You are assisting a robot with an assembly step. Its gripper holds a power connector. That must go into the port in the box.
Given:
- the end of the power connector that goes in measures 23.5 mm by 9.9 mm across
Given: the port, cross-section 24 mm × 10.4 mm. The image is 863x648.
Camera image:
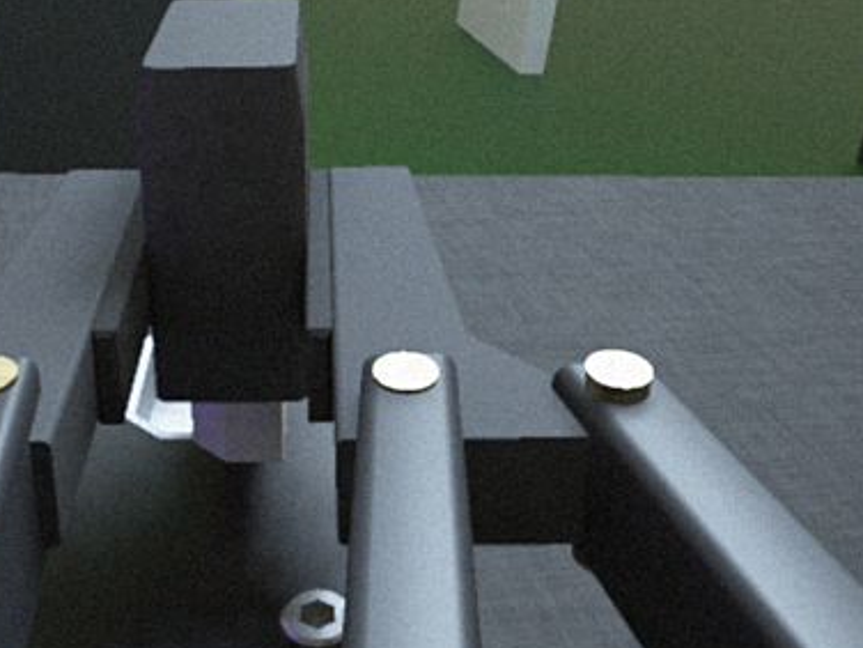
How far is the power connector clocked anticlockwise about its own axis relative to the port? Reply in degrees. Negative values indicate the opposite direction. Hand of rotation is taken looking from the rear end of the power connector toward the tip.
0

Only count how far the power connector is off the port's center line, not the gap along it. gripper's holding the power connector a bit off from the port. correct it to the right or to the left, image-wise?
to the left

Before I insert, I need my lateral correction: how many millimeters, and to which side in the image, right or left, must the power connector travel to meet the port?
6.8 mm, left

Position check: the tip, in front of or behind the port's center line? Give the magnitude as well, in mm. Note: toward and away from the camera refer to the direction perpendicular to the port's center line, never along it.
In front, 14.0 mm

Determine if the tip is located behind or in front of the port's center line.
In front
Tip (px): x=243, y=398
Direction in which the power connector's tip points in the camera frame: [0.02, 0.94, 0.35]
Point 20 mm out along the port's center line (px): x=176, y=232
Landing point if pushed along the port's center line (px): x=244, y=438
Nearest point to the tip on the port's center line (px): x=182, y=337
